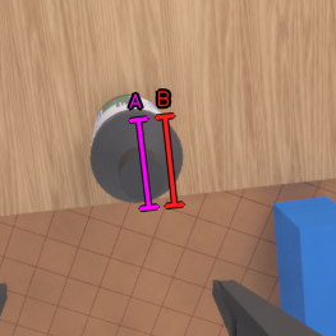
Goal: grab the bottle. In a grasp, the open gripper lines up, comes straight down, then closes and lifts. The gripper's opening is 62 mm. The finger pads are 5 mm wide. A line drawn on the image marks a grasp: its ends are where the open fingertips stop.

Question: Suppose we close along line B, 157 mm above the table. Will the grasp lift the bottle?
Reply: No
